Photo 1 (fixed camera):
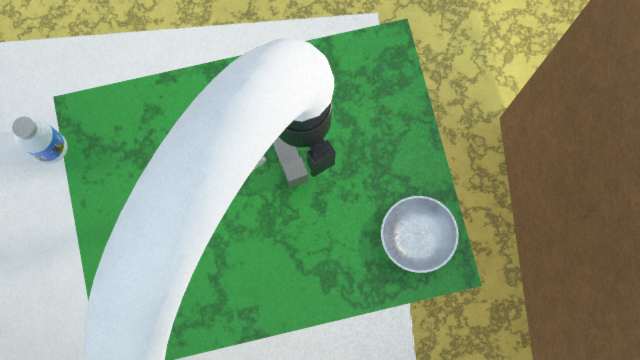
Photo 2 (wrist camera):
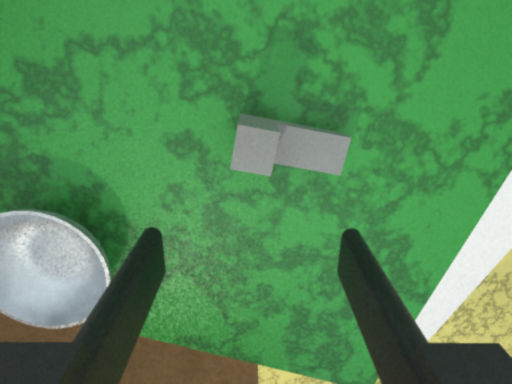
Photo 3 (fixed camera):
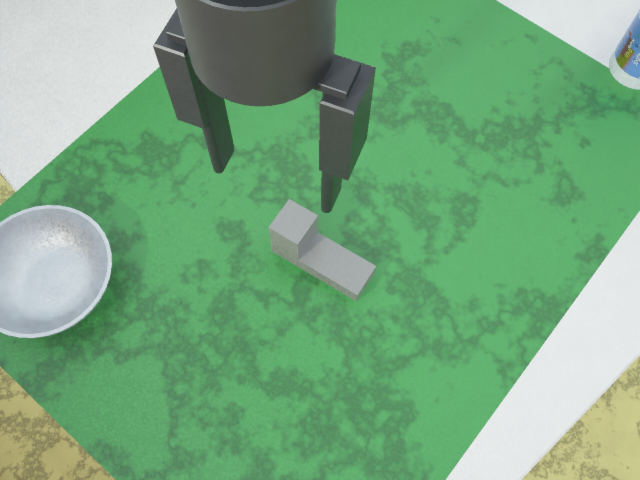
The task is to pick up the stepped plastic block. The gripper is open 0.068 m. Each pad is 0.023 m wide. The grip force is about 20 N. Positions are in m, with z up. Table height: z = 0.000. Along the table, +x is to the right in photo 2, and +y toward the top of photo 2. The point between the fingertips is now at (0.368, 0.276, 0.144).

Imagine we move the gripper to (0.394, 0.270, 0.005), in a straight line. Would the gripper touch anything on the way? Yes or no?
Yes

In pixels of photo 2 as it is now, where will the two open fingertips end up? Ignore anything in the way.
(242, 164) and (328, 165)

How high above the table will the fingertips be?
0.005 m

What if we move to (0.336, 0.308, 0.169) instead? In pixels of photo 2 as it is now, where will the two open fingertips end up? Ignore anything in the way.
(17, 201) and (257, 203)

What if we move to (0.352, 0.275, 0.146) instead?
(121, 256) and (296, 257)

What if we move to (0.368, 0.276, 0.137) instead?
(168, 242) and (334, 243)
